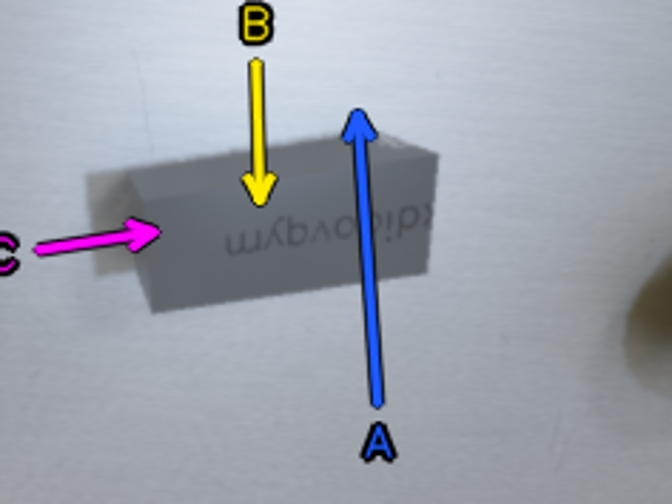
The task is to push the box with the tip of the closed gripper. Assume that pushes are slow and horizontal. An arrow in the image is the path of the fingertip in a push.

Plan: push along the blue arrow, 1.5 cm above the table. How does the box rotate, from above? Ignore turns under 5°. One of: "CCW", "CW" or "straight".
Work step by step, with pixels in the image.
The push goes from (377, 403) to (357, 114).
In the image, it goes mostly up.
The center of mass is at (267, 219). Projected to the push's height, it's at (262, 214).
The push's line passes right of the center of mass.
Pushing up, right of the center of mass, turns it counterclockwise.
Answer: CCW
